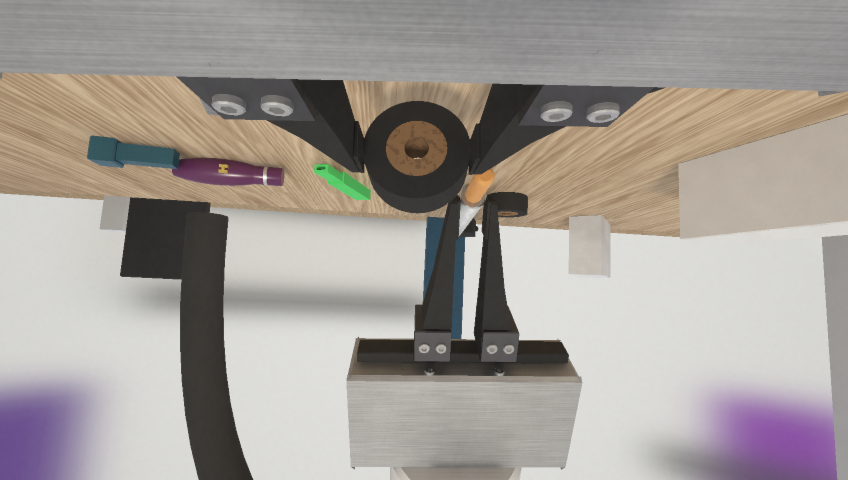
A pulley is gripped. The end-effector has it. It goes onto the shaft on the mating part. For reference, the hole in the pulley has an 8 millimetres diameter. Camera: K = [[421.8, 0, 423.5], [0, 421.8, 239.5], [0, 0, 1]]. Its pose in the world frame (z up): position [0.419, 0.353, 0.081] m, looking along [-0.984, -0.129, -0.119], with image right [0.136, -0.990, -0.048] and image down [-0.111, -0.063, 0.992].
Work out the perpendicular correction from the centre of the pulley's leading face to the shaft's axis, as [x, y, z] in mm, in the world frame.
[2.7, -24.8, -0.3]
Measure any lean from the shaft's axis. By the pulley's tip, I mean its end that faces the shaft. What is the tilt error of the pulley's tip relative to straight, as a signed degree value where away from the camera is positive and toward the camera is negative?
-7°
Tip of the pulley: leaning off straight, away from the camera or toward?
Toward
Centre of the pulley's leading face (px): (417, 167)
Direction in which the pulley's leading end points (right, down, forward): [0.01, 0.28, 0.96]
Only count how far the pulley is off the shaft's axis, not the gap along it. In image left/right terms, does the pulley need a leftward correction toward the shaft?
No
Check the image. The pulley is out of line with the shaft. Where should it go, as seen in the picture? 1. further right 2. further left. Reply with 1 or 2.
1
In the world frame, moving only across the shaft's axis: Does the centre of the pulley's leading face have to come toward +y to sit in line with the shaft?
No
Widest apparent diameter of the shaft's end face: 14 px
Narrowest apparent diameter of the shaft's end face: 13 px
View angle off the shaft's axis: 20°
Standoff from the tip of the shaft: 4.7 mm
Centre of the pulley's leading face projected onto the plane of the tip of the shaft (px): (417, 171)
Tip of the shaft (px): (485, 174)
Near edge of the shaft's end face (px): (483, 181)
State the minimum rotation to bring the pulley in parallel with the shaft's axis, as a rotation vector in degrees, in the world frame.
[1, -8, -3]
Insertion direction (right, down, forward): [-0.03, 0.14, 0.99]
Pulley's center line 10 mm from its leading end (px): (417, 154)
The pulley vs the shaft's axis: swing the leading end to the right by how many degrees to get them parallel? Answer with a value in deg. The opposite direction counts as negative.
-5
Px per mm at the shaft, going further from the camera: 2.6
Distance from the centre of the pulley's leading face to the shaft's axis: 24.9 mm
